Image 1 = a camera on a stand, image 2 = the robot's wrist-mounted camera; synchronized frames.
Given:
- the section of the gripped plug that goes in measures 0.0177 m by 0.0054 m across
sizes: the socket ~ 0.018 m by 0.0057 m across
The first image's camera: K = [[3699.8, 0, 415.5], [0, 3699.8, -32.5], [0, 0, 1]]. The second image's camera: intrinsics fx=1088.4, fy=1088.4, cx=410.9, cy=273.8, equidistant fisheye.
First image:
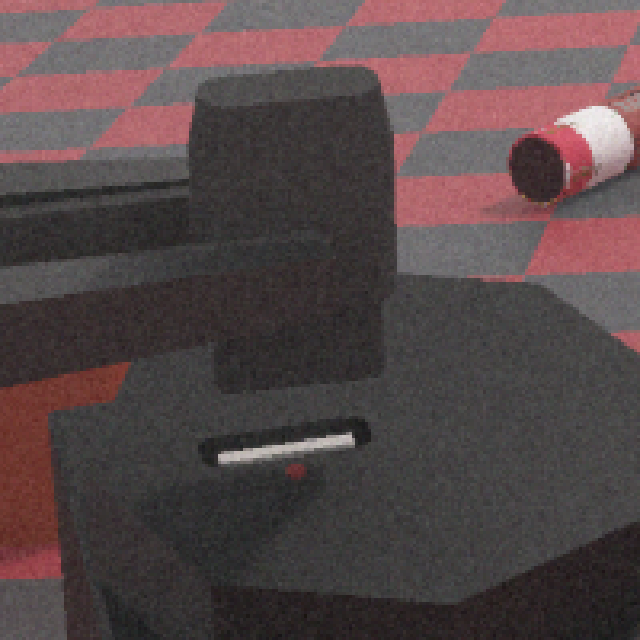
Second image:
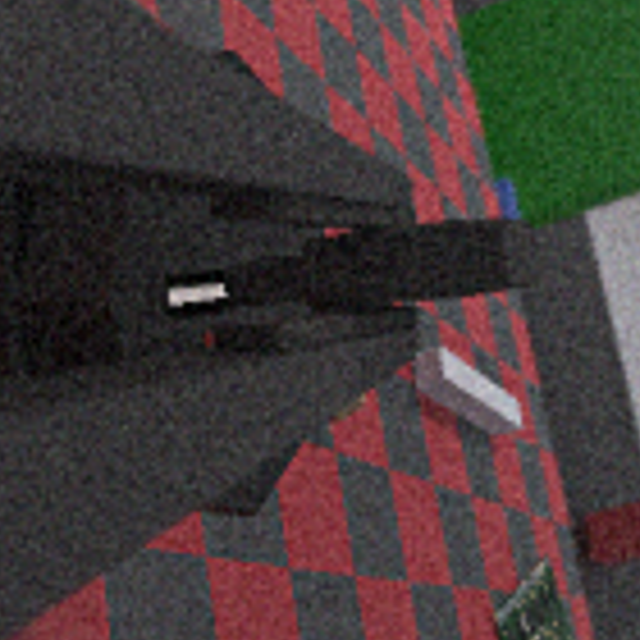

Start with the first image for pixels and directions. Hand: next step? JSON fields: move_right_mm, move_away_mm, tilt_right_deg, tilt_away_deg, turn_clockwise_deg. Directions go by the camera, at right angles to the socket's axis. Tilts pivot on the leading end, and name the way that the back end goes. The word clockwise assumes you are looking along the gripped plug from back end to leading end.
{"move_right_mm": -1.8, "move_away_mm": -1.4, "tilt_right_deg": -1, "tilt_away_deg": -5, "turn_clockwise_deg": -2}

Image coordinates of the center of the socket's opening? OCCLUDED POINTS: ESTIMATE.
[285, 441]

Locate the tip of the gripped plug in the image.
[299, 374]

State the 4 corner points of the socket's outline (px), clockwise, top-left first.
[195, 439], [364, 414], [376, 444], [204, 470]

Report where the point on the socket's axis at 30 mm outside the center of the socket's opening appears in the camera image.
[272, 192]

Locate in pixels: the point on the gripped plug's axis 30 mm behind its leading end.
[289, 108]

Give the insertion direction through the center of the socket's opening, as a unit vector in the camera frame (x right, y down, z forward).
[0.03, 0.89, 0.46]

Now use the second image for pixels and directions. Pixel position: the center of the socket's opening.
[203, 293]

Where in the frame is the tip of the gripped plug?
[262, 283]

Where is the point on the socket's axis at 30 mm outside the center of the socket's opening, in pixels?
[435, 289]

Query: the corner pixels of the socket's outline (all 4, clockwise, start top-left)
[165, 274], [236, 267], [238, 310], [167, 323]

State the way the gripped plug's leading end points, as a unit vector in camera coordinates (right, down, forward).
[-0.95, 0.11, 0.29]

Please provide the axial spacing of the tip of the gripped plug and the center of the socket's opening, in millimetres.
7.3 mm

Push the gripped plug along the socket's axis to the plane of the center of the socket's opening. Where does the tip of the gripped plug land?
[211, 284]

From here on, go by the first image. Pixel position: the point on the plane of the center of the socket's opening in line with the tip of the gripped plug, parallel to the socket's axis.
[302, 433]
